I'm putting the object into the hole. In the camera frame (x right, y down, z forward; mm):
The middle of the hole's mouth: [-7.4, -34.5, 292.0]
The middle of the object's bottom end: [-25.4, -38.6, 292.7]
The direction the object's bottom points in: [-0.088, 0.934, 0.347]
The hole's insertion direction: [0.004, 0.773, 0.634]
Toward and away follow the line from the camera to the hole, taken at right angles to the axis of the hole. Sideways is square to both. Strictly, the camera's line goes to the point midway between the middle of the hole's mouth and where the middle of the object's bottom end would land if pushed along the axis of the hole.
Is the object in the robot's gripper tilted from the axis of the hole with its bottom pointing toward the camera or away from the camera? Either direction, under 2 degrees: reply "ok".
Toward
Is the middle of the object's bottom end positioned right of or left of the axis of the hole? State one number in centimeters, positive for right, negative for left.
-1.77
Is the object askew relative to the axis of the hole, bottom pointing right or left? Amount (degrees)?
Left, 6.5 degrees
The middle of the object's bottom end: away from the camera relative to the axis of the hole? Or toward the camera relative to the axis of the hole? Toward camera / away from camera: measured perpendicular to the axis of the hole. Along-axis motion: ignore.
Away
